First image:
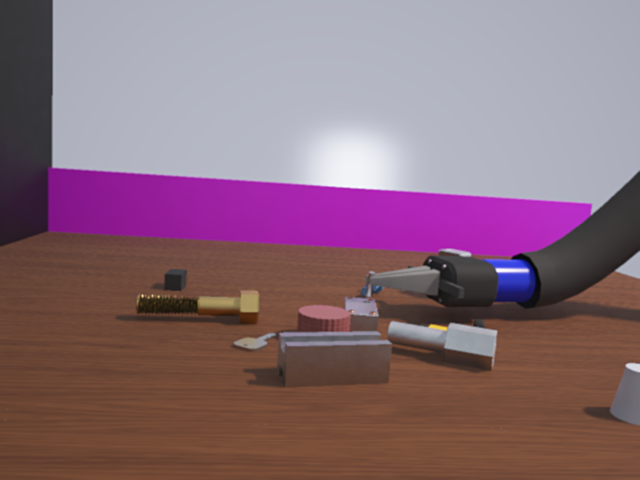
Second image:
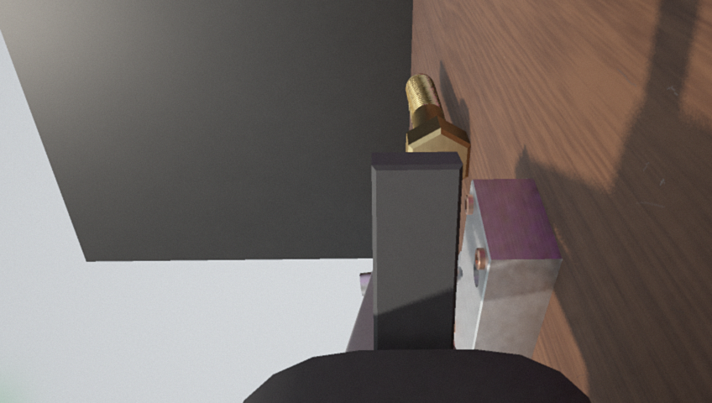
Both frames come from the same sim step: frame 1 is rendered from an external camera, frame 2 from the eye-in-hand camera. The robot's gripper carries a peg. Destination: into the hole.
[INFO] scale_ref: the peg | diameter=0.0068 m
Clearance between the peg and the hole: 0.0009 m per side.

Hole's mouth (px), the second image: (476, 272)
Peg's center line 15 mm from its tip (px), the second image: (410, 278)
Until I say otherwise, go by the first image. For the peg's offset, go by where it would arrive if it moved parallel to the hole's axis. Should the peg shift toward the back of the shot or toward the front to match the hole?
Toward the front
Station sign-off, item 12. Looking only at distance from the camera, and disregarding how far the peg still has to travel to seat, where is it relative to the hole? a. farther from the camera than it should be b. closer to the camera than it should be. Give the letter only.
a
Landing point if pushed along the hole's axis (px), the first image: (368, 301)
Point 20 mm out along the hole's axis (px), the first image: (367, 284)
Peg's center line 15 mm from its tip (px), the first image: (370, 284)
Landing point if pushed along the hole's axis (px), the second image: (478, 272)
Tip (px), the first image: (368, 297)
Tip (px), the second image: (462, 272)
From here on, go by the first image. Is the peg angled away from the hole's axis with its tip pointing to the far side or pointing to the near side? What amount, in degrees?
Far side, 6°
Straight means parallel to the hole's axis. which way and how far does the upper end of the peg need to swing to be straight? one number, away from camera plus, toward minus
+6°
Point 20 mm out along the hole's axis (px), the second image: (408, 273)
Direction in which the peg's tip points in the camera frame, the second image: [0.99, -0.13, -0.05]
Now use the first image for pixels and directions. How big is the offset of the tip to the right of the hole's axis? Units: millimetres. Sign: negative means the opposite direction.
2.5
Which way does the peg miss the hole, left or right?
right
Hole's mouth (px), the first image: (366, 302)
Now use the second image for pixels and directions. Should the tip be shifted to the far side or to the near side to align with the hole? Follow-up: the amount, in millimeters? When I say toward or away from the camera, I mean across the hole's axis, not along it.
Far side, 4.3 mm
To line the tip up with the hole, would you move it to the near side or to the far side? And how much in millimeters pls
Far side, 4.3 mm
